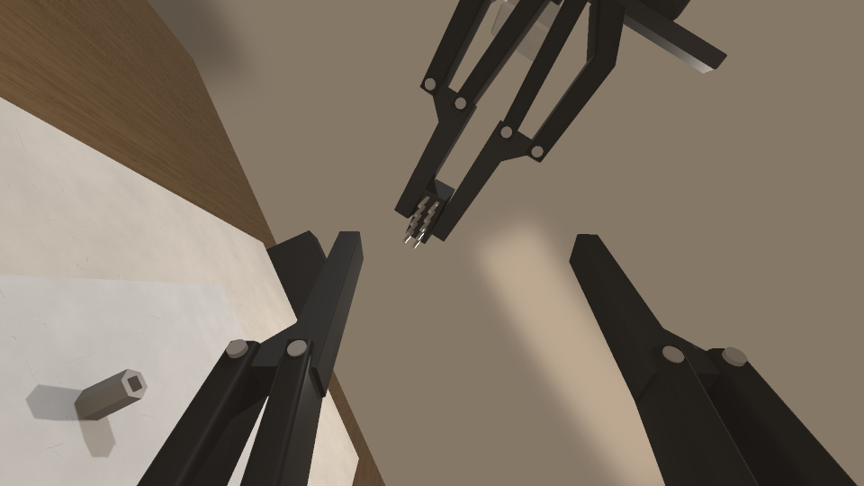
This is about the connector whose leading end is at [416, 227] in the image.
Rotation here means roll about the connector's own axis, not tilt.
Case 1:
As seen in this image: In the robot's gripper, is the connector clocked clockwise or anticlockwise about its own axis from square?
Anticlockwise

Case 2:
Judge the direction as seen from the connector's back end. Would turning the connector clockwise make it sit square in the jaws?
No

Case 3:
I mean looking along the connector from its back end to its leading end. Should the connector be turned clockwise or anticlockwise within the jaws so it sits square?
Anticlockwise

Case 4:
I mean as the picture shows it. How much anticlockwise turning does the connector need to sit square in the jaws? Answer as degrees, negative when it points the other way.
-5
